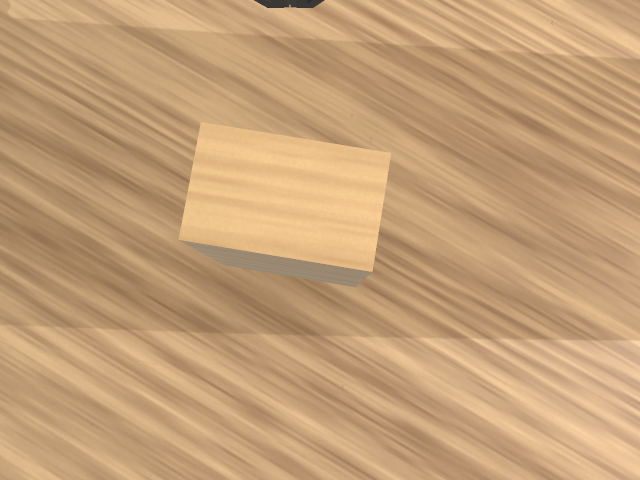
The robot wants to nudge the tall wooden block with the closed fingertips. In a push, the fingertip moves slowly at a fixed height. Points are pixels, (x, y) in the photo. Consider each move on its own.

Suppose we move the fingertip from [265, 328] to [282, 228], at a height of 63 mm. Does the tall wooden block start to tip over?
Yes

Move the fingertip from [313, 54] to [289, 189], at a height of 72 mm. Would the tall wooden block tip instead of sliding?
Yes
